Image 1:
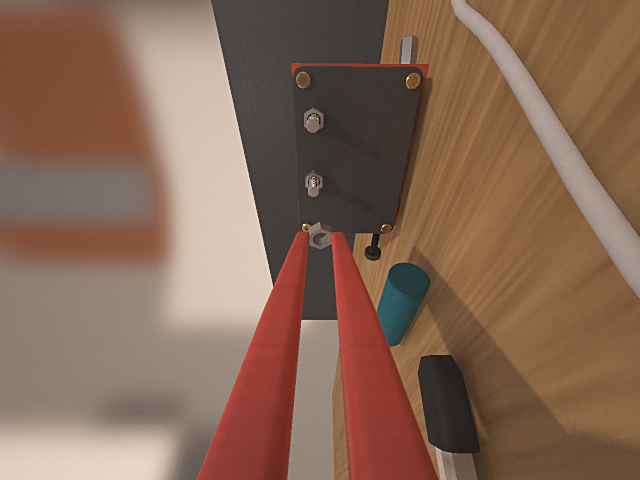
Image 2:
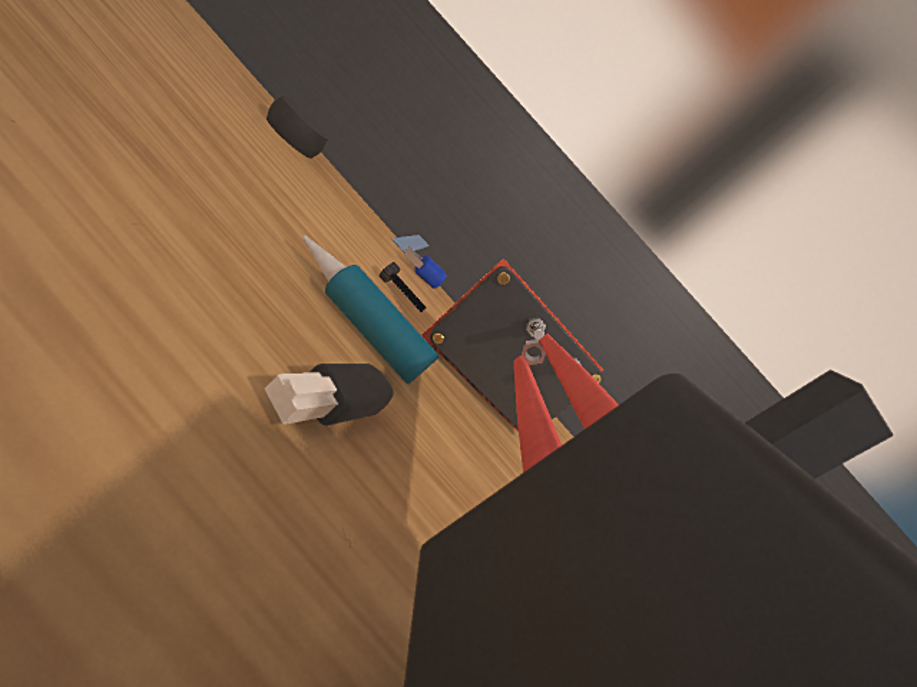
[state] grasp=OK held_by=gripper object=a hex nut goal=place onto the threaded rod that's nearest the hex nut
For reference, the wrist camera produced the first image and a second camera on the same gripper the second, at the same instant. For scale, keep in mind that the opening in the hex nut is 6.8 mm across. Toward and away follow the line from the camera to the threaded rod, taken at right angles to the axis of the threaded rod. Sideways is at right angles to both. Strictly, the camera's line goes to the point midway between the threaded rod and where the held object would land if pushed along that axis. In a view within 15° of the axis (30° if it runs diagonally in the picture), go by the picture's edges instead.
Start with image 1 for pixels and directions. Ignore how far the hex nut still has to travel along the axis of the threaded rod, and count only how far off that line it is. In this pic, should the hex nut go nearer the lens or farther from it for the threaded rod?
Nearer

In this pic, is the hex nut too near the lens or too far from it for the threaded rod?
Too far
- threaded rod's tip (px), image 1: (313, 191)
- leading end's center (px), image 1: (319, 232)
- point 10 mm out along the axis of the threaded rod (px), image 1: (312, 200)
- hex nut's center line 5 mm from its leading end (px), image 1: (320, 239)
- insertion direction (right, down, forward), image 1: [0.01, -0.56, 0.83]
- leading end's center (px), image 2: (534, 349)
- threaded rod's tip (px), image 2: (539, 334)
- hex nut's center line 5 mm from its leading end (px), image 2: (533, 353)
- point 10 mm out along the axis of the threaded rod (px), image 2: (541, 340)
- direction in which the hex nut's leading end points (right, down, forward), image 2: [0.22, -0.33, 0.92]
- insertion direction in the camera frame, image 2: [0.08, -0.31, 0.95]
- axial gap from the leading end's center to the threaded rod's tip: 0.0300 m
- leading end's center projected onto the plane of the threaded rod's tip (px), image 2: (527, 331)
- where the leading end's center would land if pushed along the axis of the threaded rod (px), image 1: (319, 201)

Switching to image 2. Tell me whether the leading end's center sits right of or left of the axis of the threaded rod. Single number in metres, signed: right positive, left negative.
-0.0049

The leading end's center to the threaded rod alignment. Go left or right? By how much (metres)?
right, 0.0049 m

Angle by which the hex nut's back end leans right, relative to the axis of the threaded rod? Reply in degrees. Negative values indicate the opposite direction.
-8
